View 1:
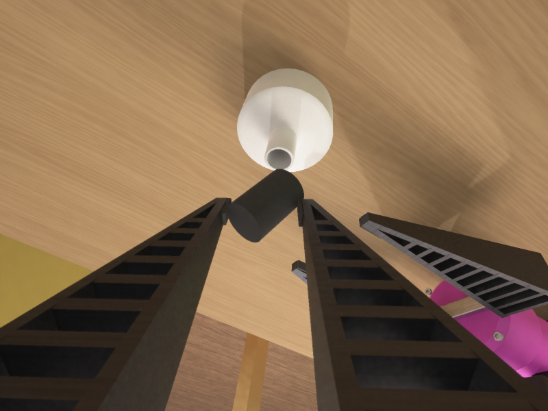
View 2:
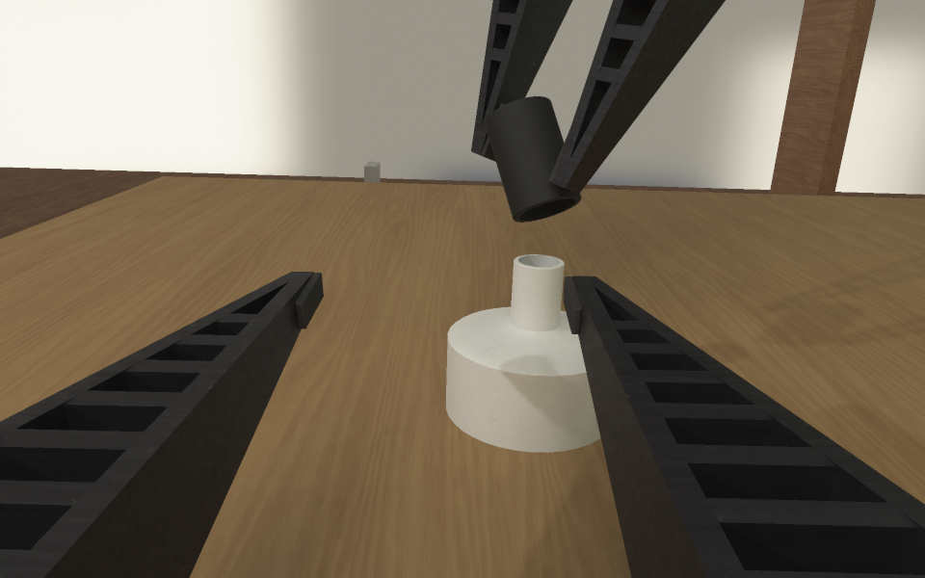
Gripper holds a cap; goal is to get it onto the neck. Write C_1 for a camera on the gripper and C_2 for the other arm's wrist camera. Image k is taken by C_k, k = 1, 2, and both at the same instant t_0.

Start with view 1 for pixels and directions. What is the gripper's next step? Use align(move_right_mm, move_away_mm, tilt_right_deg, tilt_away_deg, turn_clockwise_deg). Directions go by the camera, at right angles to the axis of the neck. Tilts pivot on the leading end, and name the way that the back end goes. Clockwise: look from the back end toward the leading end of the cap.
align(-5.4, -2.3, 32, -5, 0)
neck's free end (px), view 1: (279, 159)
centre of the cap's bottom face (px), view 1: (287, 187)
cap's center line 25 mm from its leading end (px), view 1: (245, 221)
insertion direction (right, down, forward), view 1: [0.13, -0.68, 0.72]
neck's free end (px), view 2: (539, 261)
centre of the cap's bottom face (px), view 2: (547, 210)
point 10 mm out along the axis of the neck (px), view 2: (541, 224)
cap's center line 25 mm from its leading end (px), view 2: (519, 118)
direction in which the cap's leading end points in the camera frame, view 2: [0.27, 0.95, -0.14]
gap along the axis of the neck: 14.9 mm
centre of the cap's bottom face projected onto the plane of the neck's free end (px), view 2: (543, 267)
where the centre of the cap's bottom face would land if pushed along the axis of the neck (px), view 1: (290, 165)
